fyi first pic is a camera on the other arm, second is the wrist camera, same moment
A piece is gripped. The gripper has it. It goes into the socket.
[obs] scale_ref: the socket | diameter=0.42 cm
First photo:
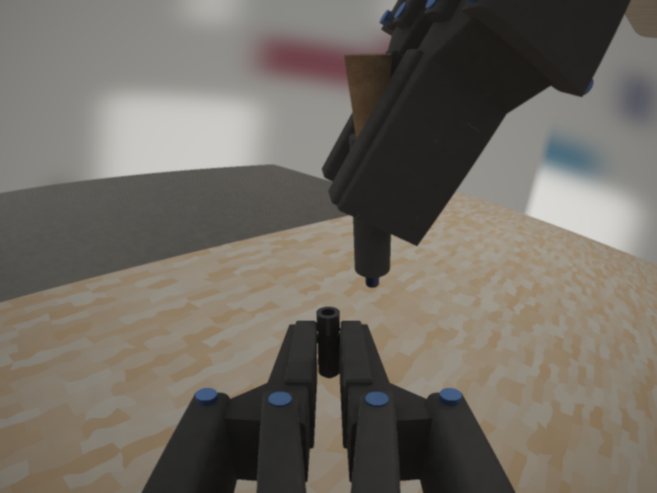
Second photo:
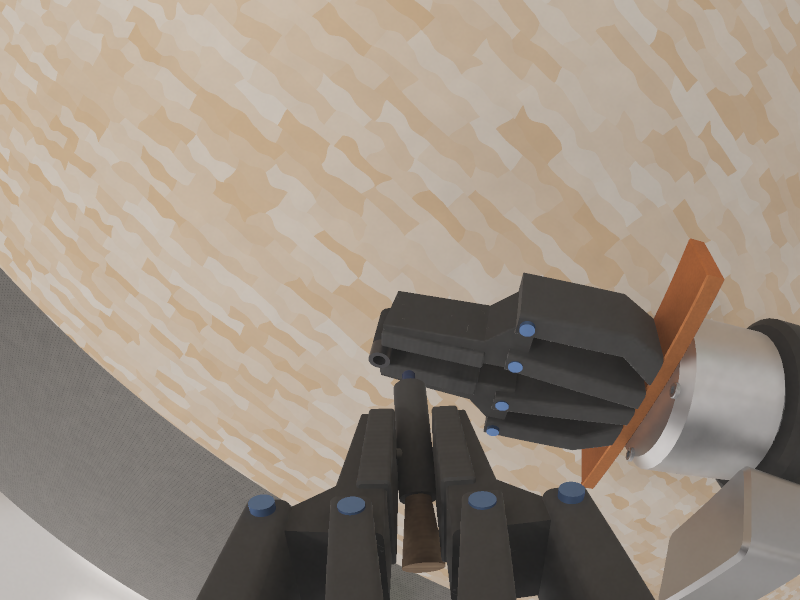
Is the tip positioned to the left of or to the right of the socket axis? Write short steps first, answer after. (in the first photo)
Tip at (372, 284), socket at (328, 312)
Gap along the axis ≈ 14.0 mm
Pushed straight in, it lands at (370, 330)
Its miss has a component of 42.5 px to the right
Scale that way ≈ 3.55 px/mm
Offset = 42.5 / 3.55 = 12.0 mm
=> right

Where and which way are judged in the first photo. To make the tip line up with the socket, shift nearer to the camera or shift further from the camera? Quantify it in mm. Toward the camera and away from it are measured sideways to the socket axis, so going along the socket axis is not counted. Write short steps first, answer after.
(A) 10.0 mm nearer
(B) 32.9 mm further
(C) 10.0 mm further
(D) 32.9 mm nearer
The first photo: tip at (372, 284), socket at (328, 312)
The second photo: tip at (408, 373), socket at (379, 360)
Let g be the gap along the axis, d the offset away from the first photo's camera, and s the offset to the right in the first photo
s ≈ 12.0 mm
In the first photo it looks 6.8 mm out along the axis: 0.87 g + 0.49 d - 0.03 s = 6.8
In the second photo it looks 8.9 mm across the axis (right is positive): -1.0 d - 0.09 s = 8.9
Solving: g = 13.9 mm, d = -10.0 mm
=> C

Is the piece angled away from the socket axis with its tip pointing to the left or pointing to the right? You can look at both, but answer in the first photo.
right

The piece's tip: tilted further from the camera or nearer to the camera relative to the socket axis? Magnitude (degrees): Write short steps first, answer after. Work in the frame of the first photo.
If it were straight, the piece would be seen about 65° from end-on
It's seen about 53° from end-on
Its tail end leans 65 - 53 = 12° nearer to the camera, so its tip points further from the camera
=> further, 12°

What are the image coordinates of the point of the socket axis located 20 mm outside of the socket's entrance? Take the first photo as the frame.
(326, 248)

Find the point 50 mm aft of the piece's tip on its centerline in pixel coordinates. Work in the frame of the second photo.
(422, 547)

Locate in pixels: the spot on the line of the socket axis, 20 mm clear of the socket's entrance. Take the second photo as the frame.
(367, 409)

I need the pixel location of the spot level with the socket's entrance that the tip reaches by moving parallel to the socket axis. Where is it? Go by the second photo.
(414, 339)
